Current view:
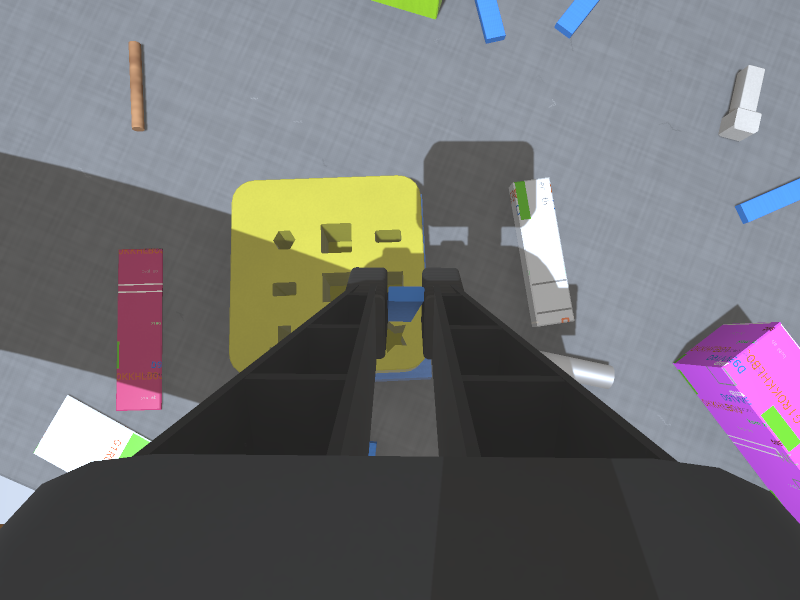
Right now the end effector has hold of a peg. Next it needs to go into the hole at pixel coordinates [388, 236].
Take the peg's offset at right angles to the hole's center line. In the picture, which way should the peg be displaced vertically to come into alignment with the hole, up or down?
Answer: Up

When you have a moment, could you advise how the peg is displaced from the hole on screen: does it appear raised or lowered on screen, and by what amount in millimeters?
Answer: Lowered, 34.1 mm

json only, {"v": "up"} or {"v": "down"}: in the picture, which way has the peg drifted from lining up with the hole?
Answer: {"v": "down"}

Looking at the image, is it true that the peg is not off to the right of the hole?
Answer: No

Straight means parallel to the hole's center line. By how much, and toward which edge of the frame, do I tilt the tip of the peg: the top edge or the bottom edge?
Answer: 2° toward the bottom edge

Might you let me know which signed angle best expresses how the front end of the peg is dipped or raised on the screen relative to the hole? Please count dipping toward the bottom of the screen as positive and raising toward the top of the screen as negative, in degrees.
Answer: -2°

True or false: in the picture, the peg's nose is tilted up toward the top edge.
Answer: True
